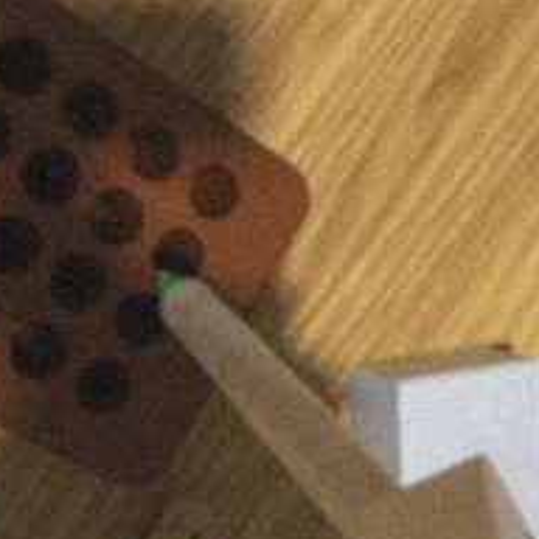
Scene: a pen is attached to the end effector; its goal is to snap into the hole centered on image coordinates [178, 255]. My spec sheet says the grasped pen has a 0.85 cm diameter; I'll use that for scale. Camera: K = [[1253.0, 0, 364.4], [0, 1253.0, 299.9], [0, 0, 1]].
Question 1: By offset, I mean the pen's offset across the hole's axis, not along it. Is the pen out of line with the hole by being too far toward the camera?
Yes
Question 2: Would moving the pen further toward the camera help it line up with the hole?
No
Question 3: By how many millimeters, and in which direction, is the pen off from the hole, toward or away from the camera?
5.9 mm toward the camera
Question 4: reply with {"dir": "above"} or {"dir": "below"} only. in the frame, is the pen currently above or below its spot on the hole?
{"dir": "below"}
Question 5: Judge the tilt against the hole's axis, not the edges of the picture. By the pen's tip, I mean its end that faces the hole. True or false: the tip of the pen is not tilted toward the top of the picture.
False
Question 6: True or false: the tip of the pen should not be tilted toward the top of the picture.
True
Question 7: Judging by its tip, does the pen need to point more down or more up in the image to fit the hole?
down
